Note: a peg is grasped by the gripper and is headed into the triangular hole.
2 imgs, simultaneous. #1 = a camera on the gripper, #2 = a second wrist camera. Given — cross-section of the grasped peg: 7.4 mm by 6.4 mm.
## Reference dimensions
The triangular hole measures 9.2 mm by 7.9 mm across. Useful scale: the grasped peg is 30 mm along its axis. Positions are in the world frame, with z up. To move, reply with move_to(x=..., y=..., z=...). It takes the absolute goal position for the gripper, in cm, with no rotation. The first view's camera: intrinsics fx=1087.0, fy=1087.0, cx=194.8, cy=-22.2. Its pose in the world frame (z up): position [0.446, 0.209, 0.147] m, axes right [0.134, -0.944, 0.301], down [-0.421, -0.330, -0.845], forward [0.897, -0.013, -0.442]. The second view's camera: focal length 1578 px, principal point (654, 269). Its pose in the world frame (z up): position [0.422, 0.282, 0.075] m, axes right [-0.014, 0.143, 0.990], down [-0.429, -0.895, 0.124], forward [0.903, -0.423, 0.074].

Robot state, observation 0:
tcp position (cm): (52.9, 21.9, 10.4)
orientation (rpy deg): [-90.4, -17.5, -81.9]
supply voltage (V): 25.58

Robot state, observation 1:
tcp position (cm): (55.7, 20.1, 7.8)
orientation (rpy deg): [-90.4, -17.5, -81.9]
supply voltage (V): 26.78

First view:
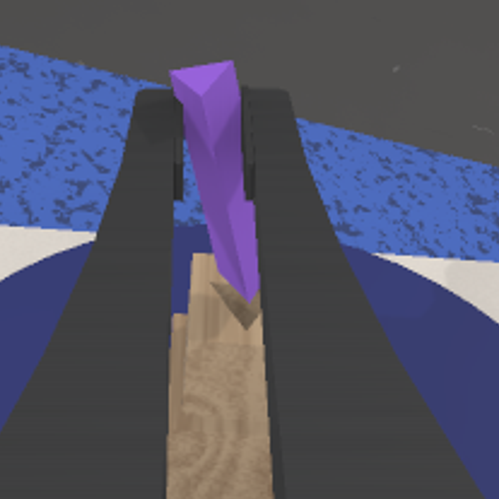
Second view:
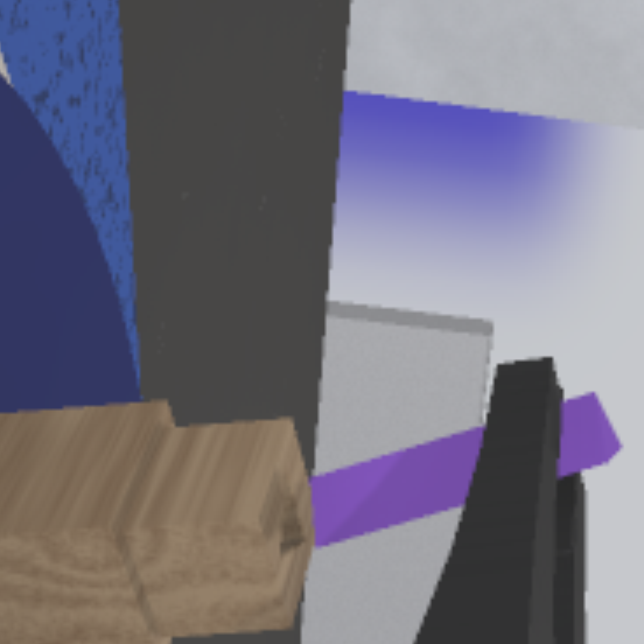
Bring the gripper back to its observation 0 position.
move_to(x=52.9, y=21.9, z=10.4)

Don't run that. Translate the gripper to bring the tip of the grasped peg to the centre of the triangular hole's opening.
move_to(x=55.7, y=20.0, z=7.5)
